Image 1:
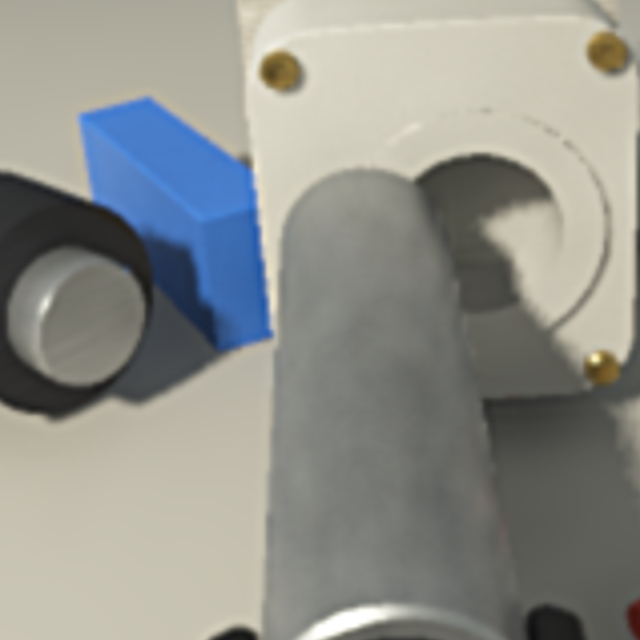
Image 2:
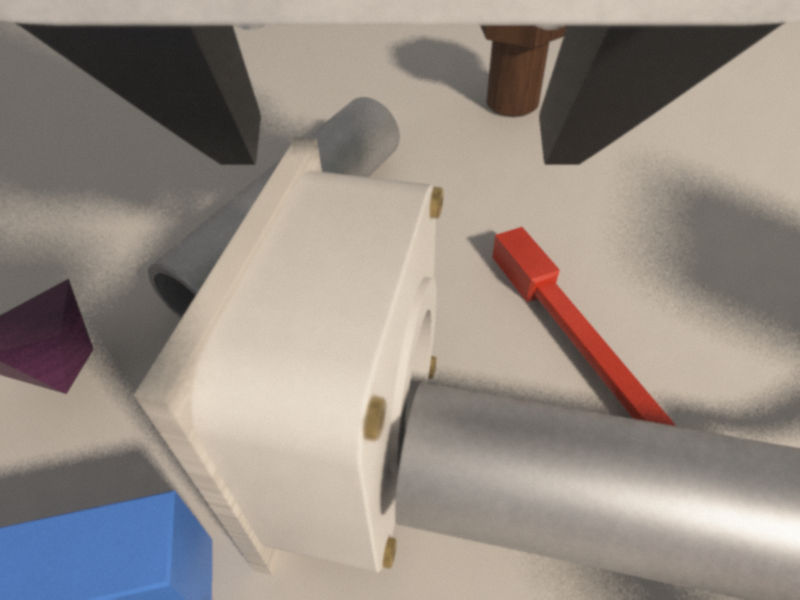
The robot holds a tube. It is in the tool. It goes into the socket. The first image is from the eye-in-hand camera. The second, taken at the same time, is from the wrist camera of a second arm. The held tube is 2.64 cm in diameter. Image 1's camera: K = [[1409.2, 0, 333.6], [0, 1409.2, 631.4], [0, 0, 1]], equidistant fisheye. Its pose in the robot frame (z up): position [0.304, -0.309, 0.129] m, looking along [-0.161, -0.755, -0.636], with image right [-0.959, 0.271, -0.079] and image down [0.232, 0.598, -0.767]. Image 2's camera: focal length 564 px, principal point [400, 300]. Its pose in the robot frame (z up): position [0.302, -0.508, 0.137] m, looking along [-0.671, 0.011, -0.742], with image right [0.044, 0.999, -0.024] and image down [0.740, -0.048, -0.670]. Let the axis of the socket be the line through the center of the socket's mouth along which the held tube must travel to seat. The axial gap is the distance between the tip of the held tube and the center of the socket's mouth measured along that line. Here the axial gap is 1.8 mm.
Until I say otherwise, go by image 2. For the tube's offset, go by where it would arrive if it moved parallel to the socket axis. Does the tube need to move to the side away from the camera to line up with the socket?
Yes
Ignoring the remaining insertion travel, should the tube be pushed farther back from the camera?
Yes.
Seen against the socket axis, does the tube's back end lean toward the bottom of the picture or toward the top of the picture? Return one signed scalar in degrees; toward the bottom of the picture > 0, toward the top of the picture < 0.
0
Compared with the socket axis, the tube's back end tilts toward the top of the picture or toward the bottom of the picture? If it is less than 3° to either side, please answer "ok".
ok
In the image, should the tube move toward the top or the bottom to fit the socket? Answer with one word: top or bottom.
top
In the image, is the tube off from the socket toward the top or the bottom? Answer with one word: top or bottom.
bottom
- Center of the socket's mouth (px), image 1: [476, 235]
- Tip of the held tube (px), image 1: [364, 245]
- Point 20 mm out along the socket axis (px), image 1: [490, 289]
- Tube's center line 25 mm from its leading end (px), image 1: [369, 315]
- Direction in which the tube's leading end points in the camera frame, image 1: [-0.01, -0.64, 0.77]
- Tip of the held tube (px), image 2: [410, 451]
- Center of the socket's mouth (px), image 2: [419, 374]
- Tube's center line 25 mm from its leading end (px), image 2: [543, 477]
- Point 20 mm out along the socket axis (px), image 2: [514, 391]
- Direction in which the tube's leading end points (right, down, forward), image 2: [-0.98, -0.15, 0.16]
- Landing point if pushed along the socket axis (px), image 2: [400, 449]
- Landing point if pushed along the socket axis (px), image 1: [364, 240]
